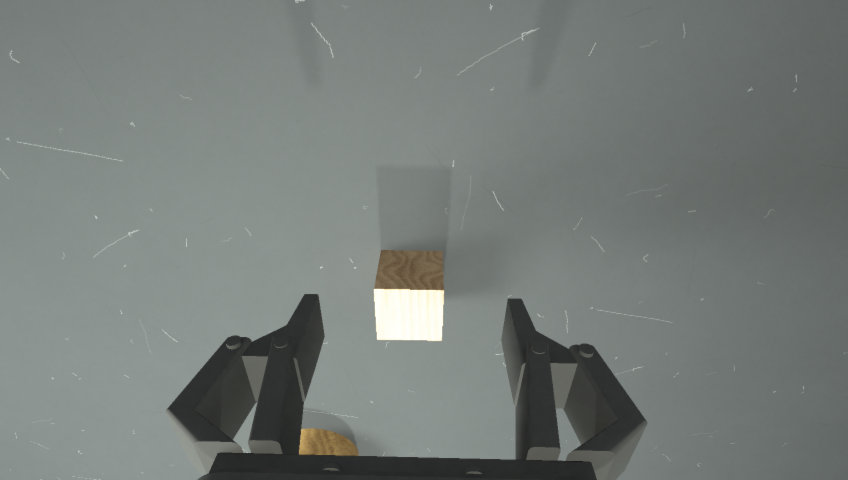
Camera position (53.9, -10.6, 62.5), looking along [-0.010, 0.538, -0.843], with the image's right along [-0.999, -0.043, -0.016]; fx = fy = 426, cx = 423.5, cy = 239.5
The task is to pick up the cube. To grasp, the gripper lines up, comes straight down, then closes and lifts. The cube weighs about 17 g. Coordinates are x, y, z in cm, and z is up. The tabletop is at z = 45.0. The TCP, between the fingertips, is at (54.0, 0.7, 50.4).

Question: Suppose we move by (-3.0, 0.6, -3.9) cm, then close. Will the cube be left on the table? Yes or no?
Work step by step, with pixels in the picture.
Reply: Open fingertips: (404, 271) and (553, 274)
Their height above the table: 1.5 cm
Way in: a finger hits the cube at (403, 289).
Answer: Yes
